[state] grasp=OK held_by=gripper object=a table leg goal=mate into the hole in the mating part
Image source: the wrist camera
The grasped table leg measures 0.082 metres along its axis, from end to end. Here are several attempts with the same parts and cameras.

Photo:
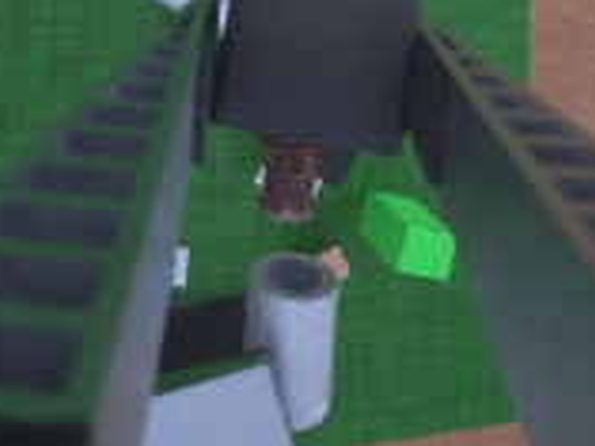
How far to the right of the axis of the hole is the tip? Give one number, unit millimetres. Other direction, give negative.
-2.3
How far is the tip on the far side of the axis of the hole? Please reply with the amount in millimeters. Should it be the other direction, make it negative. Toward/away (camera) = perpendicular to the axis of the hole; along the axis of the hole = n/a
3.0
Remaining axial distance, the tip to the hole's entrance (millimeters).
10.5 mm

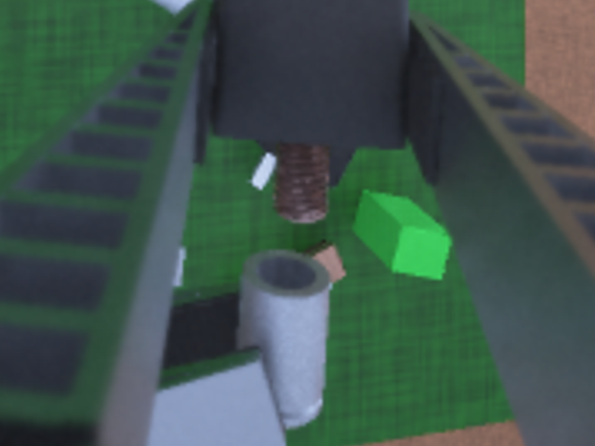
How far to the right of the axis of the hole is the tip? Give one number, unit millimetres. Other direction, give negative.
1.7
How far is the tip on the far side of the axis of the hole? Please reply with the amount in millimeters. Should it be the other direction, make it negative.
2.7
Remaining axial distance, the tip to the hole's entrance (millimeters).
10.5 mm

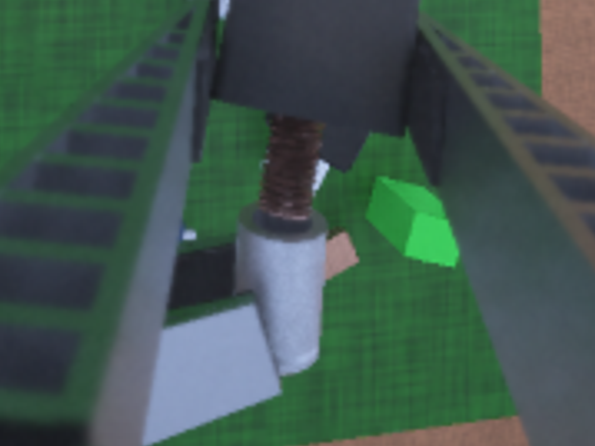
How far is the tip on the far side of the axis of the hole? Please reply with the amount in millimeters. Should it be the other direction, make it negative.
-1.5
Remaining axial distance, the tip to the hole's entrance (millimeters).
2.4 mm

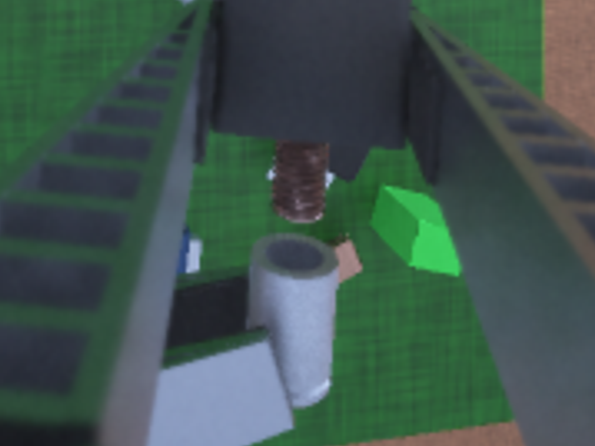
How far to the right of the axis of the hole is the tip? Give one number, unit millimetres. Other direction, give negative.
0.0
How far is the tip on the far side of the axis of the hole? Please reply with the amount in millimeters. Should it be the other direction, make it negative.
0.0
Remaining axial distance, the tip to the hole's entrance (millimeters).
8.4 mm

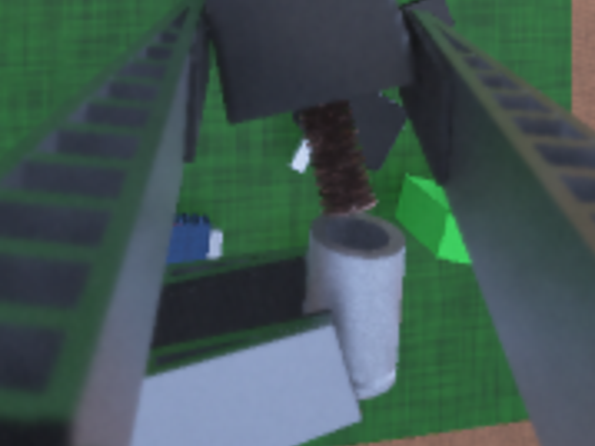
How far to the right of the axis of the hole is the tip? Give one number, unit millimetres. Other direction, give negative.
-1.5
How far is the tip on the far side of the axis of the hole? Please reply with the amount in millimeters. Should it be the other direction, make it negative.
4.2
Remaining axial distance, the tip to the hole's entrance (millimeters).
1.9 mm

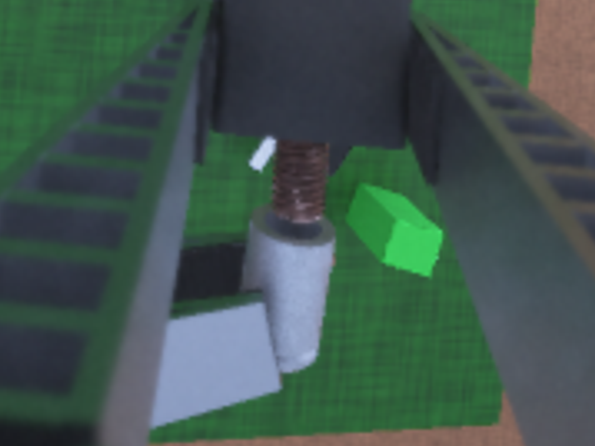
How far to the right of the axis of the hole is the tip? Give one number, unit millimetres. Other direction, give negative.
0.4
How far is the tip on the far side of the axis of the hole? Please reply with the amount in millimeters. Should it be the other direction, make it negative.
-3.1
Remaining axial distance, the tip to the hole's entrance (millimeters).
4.2 mm

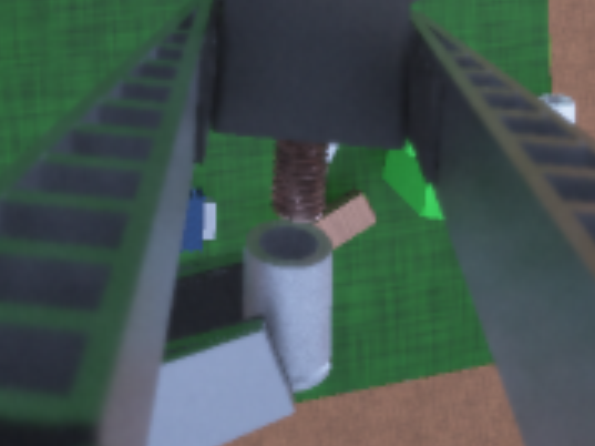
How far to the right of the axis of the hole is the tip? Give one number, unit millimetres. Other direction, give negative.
1.6
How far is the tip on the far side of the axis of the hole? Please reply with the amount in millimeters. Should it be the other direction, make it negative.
-0.1
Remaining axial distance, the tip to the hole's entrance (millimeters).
6.4 mm
